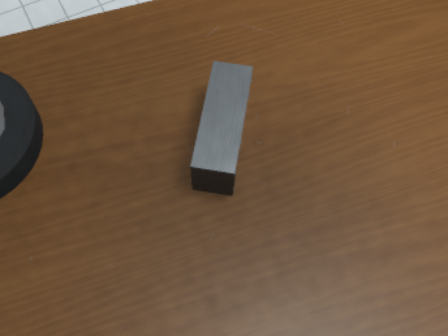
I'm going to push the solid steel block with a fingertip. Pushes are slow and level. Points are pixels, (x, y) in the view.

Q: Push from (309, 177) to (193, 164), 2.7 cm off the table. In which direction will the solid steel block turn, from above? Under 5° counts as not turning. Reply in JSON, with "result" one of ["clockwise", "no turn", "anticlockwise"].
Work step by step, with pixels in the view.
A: In the view, it goes mostly left.
The center of mass is at (222, 127). Projected to the push's height, it's at (223, 117).
The push's line passes below the center of mass.
Pushing left, below the center of mass, turns it clockwise.
Answer: {"result": "clockwise"}
